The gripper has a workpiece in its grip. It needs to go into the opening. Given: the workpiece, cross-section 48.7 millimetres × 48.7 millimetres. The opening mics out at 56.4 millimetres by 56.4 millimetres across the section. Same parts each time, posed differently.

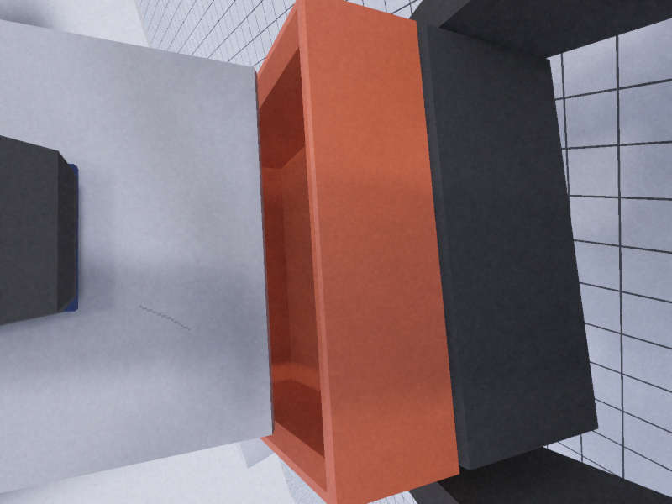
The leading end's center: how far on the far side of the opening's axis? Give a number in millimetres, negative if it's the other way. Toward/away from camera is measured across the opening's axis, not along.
0

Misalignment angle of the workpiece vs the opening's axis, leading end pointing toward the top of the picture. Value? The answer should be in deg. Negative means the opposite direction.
0.0

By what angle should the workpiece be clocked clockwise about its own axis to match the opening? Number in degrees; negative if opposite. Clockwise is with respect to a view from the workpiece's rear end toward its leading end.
0.0

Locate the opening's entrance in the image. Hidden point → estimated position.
(249, 261)

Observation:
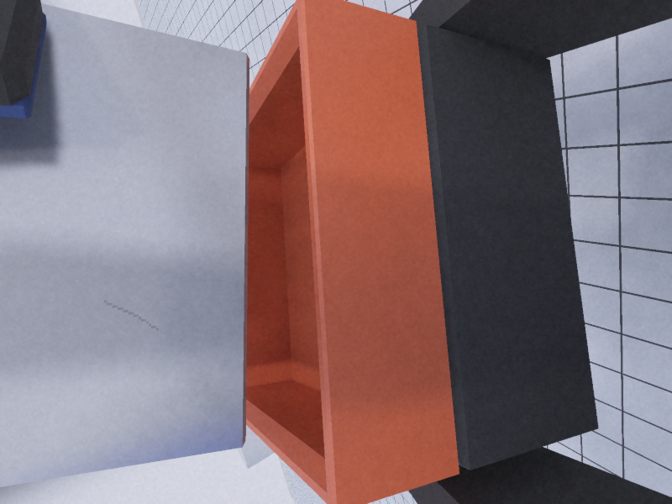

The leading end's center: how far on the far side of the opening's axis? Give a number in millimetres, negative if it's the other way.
-3

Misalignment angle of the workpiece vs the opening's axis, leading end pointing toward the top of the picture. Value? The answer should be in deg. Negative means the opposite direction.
-2.8

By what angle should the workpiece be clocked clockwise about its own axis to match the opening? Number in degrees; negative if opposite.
-1.0

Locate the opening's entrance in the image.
(249, 261)

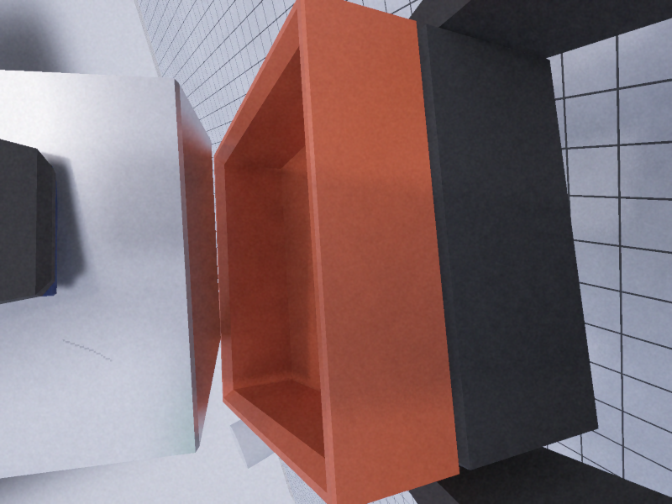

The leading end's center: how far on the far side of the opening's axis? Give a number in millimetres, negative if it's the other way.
+2

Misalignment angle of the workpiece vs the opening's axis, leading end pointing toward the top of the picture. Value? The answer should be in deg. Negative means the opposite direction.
+1.3

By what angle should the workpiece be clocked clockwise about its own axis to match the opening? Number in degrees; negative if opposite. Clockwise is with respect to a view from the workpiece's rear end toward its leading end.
-13.4

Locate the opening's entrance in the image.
(249, 261)

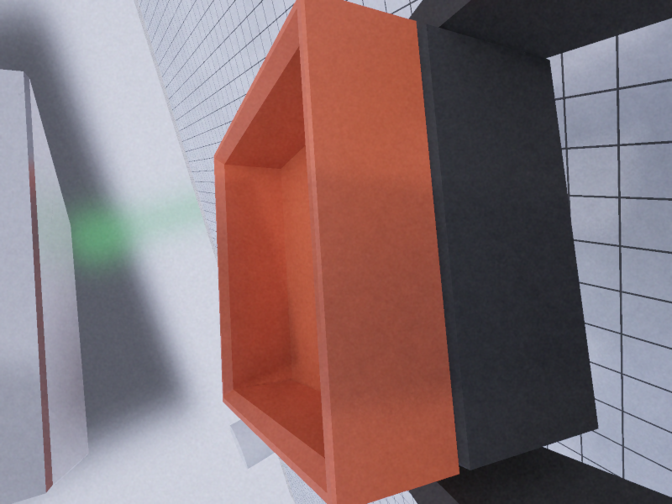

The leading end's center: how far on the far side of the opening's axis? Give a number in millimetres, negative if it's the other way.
+2

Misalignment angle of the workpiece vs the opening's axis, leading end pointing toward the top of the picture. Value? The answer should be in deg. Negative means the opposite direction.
+4.6

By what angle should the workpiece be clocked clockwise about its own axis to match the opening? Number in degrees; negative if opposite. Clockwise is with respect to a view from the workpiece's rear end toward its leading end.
+12.4

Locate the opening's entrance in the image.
(249, 261)
